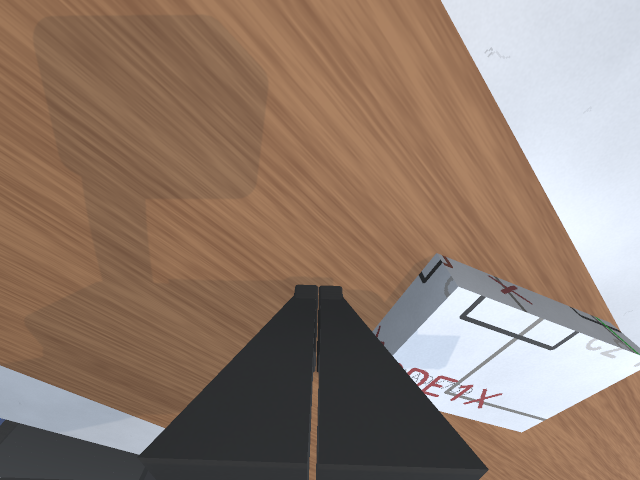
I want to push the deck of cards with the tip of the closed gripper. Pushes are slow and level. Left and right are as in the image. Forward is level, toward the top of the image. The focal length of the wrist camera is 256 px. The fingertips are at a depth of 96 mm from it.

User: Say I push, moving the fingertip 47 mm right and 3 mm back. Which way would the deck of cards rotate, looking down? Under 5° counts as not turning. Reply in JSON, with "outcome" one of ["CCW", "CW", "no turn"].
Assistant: {"outcome": "CW"}
